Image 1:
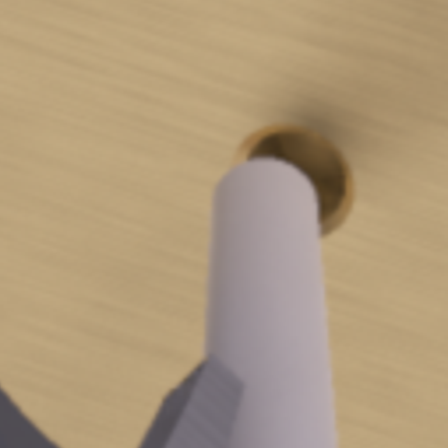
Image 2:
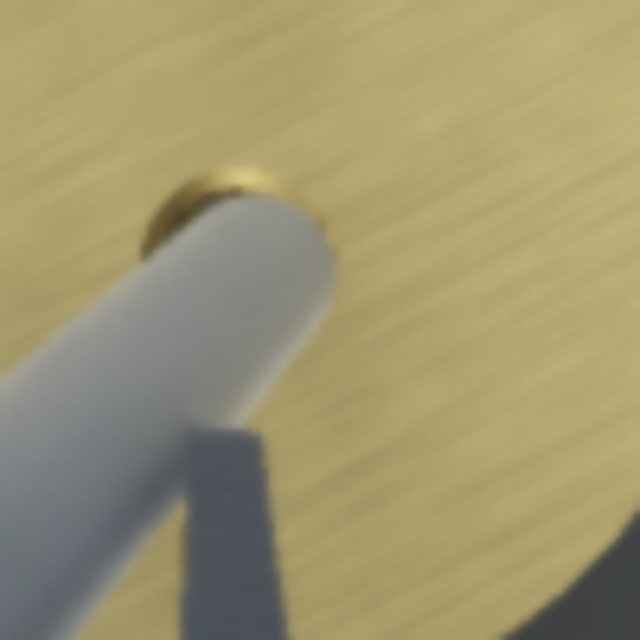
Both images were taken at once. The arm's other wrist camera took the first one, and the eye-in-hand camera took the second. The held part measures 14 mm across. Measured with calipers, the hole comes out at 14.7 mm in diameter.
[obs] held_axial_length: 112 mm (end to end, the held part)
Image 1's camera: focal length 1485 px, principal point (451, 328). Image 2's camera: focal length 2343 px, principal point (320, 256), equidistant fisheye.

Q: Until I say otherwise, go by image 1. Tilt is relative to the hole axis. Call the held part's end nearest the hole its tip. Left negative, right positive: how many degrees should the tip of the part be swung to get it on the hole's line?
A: 17°
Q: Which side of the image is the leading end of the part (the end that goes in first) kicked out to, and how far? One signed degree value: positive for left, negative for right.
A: 17°
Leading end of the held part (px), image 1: (264, 206)
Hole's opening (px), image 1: (292, 183)
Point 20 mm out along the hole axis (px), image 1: (248, 248)
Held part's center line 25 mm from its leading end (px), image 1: (265, 299)
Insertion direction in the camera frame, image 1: [0.19, -0.50, 0.85]
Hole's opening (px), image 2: (237, 266)
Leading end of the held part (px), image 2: (256, 274)
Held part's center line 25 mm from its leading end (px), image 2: (191, 340)
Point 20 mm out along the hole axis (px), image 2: (242, 268)
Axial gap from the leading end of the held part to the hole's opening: 11 mm
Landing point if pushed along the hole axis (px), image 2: (253, 272)
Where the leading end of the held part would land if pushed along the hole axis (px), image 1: (286, 174)
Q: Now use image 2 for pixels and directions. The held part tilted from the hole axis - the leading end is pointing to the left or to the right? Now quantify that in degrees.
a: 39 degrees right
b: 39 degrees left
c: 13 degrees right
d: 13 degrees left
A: c
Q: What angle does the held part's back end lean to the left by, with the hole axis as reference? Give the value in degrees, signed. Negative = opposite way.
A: 13
